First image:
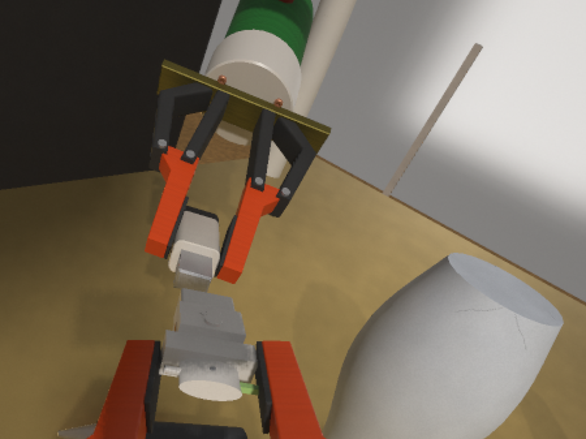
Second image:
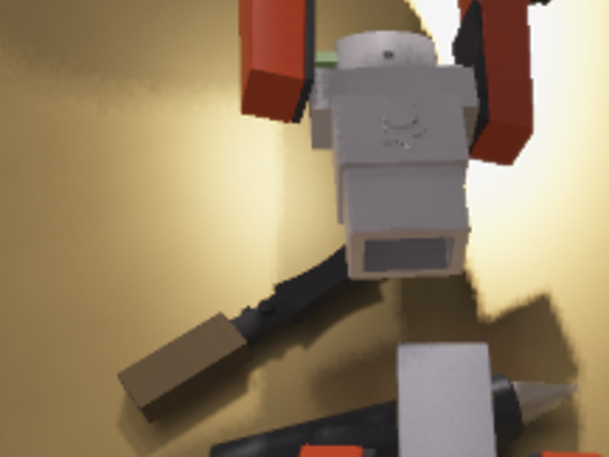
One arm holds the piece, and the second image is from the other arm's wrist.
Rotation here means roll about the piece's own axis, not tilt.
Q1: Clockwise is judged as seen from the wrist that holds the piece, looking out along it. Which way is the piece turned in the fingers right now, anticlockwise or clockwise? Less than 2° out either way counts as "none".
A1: Clockwise

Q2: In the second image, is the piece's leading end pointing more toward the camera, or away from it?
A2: Toward

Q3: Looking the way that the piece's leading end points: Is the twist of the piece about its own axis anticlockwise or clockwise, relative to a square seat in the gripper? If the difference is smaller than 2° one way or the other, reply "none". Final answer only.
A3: Clockwise

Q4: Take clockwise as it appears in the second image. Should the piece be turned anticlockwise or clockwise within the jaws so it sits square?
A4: Clockwise

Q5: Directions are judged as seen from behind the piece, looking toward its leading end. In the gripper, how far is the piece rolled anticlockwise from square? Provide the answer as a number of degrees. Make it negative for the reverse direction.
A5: -14
